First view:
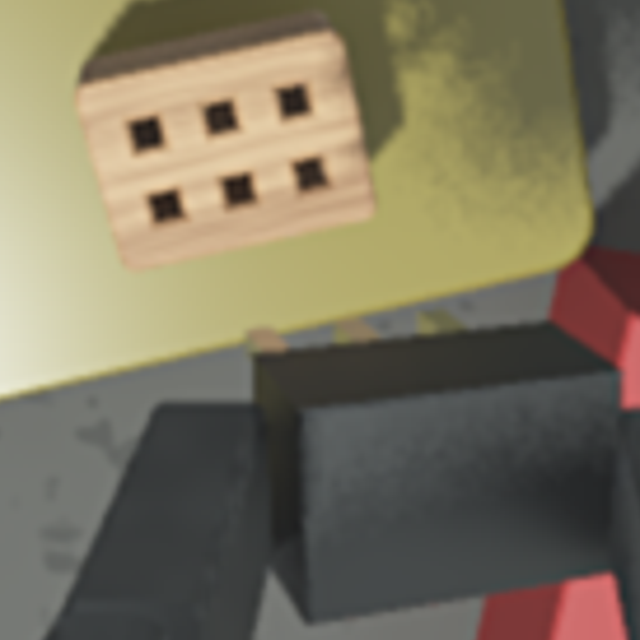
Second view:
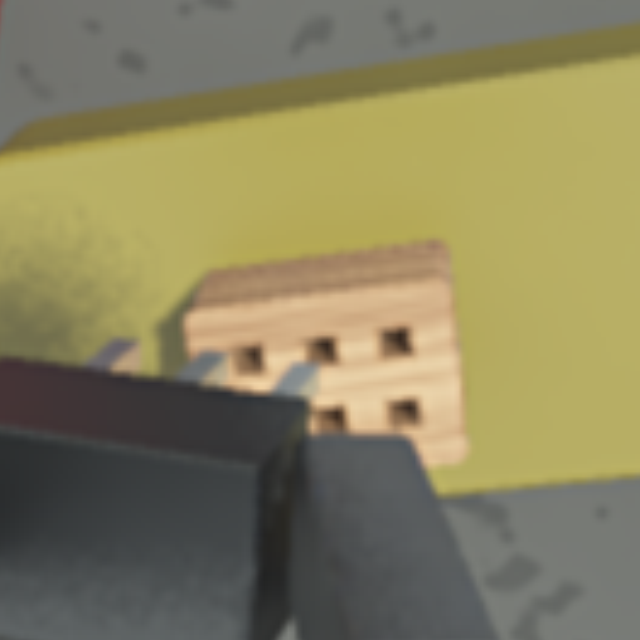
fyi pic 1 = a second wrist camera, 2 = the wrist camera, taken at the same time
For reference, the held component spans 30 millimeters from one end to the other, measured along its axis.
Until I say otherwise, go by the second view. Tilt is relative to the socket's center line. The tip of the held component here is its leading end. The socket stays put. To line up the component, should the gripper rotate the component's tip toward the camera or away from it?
Rotate the tip 3° away from the camera.
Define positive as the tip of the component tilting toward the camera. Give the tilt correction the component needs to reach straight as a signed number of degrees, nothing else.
-3
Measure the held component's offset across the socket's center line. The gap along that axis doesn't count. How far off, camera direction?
10.1 mm too close to the camera.
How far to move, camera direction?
10.1 mm away from the camera.
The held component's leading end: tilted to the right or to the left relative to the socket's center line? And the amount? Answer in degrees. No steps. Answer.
right, 10°
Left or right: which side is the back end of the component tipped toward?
Left
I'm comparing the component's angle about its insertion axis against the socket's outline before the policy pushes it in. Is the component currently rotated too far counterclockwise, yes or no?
No.
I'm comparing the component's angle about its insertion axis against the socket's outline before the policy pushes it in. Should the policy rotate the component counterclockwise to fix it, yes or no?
Yes.
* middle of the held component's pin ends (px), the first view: x=347, y=374
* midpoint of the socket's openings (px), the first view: x=230, y=154
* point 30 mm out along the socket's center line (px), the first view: x=246, y=224
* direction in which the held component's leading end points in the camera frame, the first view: [-0.35, -0.38, 0.86]
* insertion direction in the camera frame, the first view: [-0.17, -0.41, 0.90]
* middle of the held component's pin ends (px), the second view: x=213, y=408
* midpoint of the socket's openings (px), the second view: x=325, y=389
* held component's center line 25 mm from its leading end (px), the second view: x=109, y=525
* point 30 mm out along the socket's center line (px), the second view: x=305, y=501
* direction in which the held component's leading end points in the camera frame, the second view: [0.35, -0.40, 0.84]
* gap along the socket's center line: 38.5 mm
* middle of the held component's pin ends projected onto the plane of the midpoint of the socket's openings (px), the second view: x=257, y=279
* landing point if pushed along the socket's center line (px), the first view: x=307, y=258
